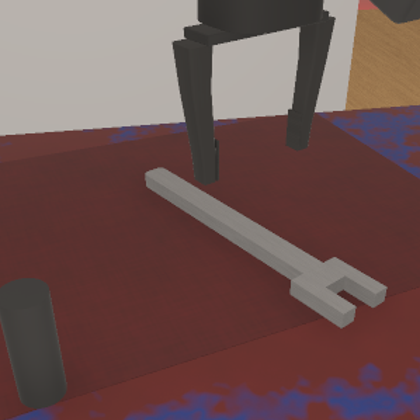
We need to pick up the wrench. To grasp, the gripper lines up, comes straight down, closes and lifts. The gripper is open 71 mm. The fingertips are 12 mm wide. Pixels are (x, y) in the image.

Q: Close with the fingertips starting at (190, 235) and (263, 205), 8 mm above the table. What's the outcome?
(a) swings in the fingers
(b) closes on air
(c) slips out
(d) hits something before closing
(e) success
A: e
